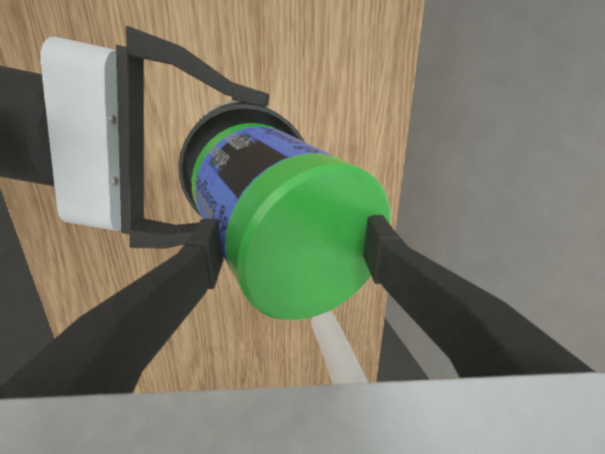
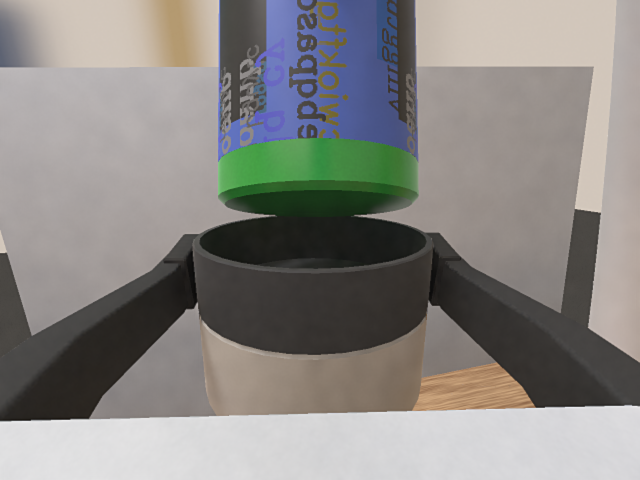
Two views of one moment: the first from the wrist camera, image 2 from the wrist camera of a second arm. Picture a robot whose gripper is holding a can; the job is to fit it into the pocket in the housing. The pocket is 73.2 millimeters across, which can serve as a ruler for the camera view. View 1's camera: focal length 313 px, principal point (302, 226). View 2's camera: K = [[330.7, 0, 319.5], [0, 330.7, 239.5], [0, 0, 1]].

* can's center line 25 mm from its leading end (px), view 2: (317, 133)
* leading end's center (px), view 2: (318, 207)
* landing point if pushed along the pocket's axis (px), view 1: (249, 177)
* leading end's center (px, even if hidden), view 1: (250, 182)
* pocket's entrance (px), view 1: (248, 174)
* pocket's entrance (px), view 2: (313, 233)
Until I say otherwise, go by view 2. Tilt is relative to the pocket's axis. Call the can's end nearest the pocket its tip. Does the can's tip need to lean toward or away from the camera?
It needs to lean away from the camera.
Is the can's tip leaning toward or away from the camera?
It's leaning toward the camera.
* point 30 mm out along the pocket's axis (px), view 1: (250, 190)
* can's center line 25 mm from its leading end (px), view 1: (267, 197)
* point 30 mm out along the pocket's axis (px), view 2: (313, 140)
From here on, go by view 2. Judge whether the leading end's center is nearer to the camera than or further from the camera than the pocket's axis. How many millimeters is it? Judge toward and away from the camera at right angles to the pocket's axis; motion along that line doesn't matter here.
1.2 mm further
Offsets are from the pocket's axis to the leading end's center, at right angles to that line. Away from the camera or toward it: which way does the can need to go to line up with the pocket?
toward
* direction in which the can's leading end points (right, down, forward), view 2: [0.01, 1.00, -0.04]
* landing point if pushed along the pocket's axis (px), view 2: (318, 232)
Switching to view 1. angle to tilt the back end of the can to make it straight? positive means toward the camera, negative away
+5°
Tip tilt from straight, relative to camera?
5° toward the camera.
